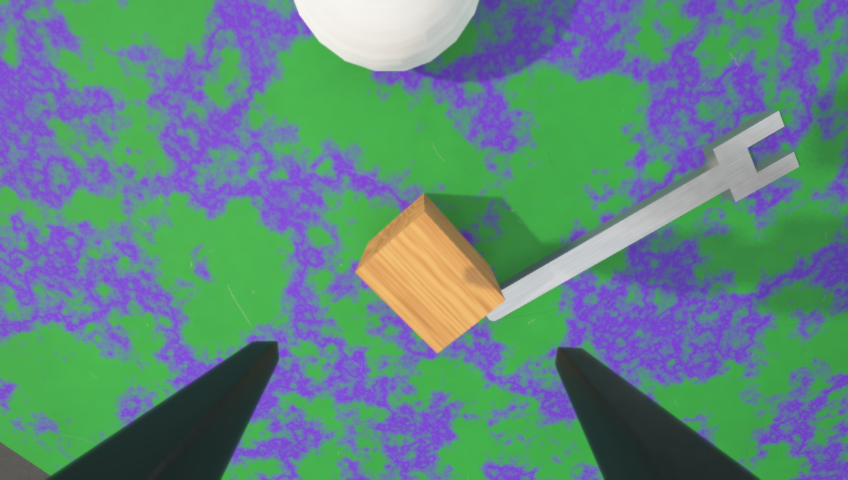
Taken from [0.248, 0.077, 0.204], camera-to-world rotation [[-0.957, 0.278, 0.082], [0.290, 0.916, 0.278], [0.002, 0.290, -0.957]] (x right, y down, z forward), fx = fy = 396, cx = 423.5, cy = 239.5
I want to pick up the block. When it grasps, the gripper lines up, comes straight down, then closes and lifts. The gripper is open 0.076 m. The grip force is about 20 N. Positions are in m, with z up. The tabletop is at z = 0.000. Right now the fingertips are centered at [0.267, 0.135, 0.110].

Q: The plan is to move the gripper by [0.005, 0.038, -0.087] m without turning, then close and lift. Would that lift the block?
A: No.

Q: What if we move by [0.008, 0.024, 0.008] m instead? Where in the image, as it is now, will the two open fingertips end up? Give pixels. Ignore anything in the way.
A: [276, 449] and [554, 454]

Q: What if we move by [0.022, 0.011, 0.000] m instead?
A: [220, 402] and [486, 407]

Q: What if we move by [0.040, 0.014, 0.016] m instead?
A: [133, 472] and [433, 477]

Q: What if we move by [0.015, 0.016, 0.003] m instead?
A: [249, 419] and [520, 424]

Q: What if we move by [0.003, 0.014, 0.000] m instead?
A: [287, 394] and [554, 399]

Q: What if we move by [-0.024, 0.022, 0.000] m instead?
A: [387, 394] and [654, 400]

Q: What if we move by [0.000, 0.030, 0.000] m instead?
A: [319, 436] and [576, 441]

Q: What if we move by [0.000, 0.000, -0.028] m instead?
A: [307, 304] and [529, 309]
